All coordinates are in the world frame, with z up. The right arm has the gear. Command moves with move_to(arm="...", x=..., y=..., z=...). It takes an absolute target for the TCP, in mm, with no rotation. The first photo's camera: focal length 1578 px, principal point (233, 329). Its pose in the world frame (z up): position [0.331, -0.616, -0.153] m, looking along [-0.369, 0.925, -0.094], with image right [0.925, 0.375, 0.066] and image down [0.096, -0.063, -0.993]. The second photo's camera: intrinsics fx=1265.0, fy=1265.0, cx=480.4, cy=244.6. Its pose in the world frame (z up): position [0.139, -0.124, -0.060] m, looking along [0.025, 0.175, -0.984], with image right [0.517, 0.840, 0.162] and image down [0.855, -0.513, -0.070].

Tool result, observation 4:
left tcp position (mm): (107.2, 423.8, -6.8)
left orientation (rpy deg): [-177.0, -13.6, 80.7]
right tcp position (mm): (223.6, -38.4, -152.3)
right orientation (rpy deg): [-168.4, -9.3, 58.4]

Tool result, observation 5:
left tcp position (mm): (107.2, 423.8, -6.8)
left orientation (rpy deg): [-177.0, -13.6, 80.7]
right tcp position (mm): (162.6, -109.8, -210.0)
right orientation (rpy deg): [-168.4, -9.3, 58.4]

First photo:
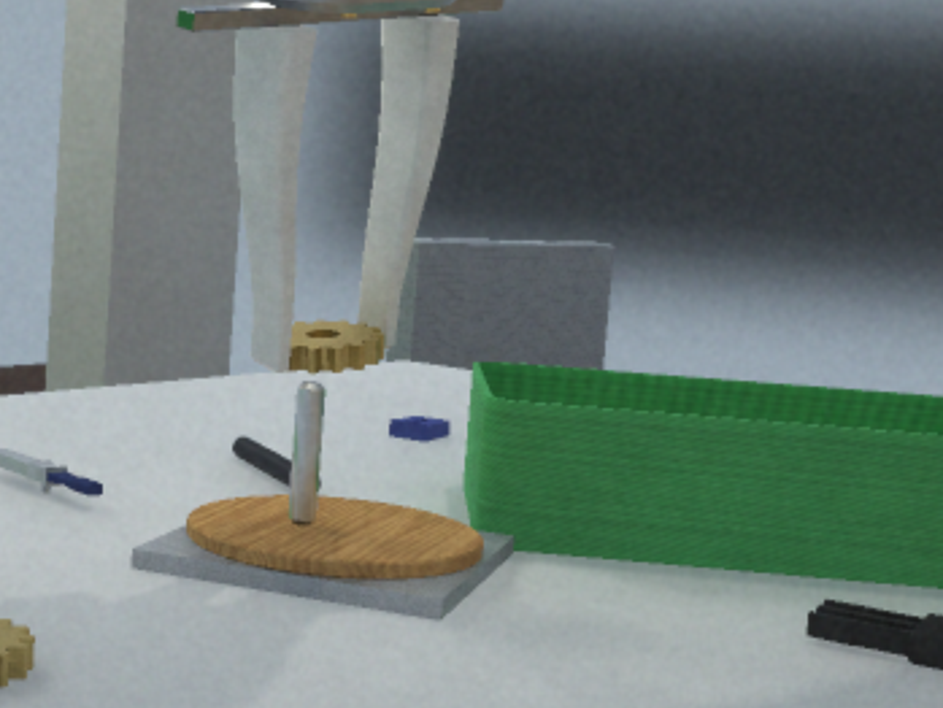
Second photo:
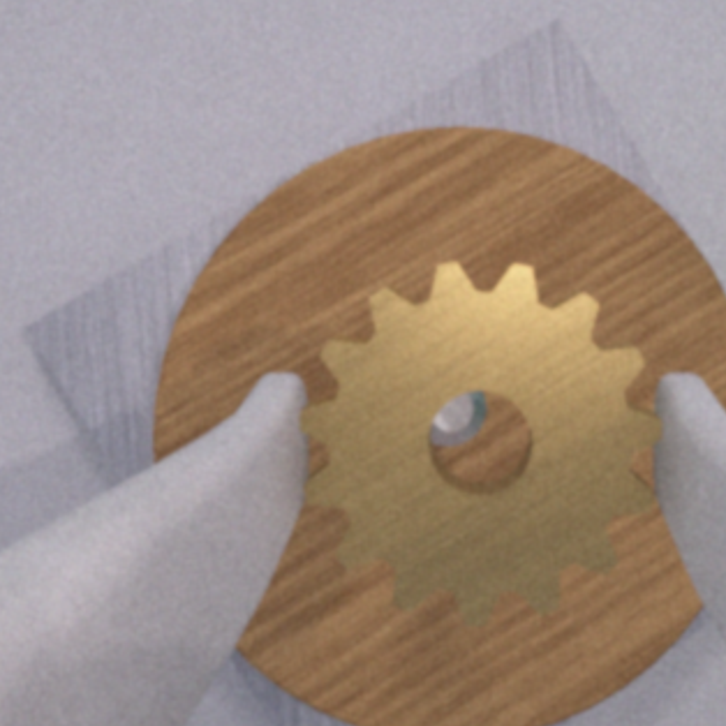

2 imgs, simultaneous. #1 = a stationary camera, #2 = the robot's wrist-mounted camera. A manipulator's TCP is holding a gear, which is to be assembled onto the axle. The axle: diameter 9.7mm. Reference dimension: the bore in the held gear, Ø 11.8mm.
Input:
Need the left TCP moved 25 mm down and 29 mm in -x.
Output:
move_to(arm="left", x=78.2, y=423.8, z=-31.8)
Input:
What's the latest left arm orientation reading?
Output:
[-177.0, -13.6, 80.7]
